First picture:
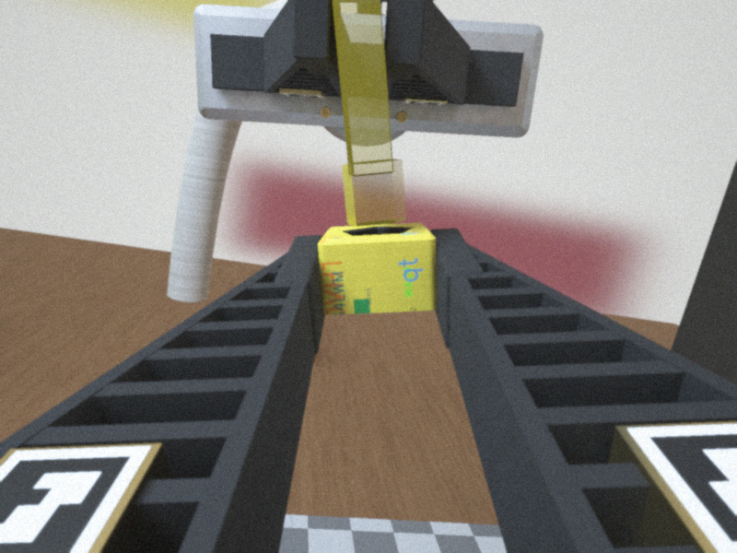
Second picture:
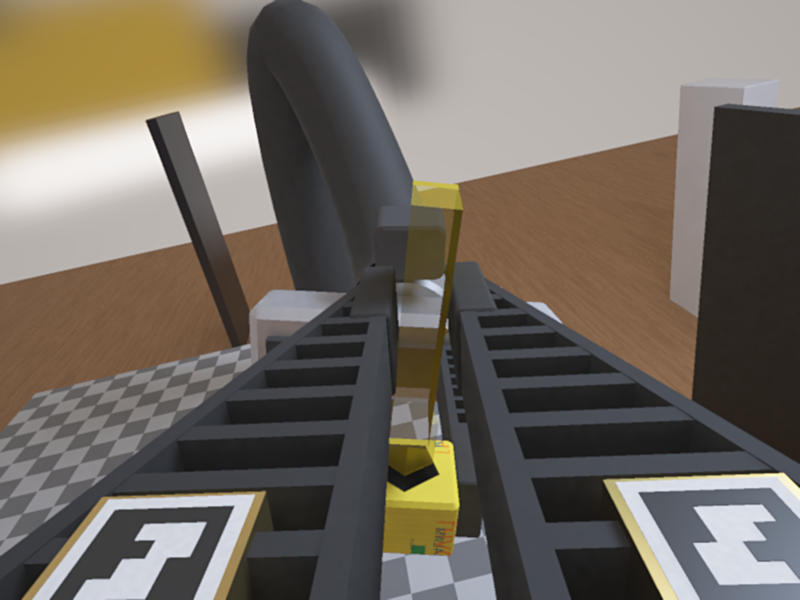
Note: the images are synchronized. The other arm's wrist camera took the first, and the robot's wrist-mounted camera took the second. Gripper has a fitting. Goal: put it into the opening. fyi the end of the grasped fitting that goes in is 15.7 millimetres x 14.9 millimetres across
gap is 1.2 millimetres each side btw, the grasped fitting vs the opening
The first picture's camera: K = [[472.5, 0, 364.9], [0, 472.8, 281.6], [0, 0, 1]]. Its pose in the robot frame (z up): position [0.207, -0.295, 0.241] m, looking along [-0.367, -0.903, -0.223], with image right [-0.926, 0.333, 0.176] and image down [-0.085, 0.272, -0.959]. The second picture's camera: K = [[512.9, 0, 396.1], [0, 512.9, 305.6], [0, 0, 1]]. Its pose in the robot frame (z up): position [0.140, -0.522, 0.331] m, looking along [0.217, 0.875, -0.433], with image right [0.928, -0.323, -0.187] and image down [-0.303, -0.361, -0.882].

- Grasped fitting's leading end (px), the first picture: (376, 222)
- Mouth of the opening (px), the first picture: (377, 230)
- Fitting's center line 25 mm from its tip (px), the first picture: (368, 122)
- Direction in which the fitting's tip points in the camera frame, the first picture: [0.09, 0.98, 0.20]
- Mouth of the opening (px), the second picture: (404, 464)
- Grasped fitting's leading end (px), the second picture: (405, 455)
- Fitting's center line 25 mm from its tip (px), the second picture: (413, 384)
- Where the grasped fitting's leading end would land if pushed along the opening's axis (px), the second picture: (405, 460)
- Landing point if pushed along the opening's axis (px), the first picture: (377, 231)

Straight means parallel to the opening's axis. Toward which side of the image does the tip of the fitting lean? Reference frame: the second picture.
Left

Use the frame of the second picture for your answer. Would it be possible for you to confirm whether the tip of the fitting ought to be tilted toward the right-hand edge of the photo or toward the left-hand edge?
It ought to be tilted toward the right-hand edge.

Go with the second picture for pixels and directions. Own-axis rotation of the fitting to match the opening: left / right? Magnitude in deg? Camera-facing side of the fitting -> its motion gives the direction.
1° right

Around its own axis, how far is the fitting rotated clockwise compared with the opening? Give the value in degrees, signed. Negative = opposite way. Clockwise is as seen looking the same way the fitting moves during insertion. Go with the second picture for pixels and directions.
1

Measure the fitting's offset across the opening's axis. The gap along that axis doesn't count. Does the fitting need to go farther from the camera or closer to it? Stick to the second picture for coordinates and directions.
Closer to the camera, by 2 mm.

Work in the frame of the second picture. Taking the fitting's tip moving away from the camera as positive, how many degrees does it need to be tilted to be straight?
-2°
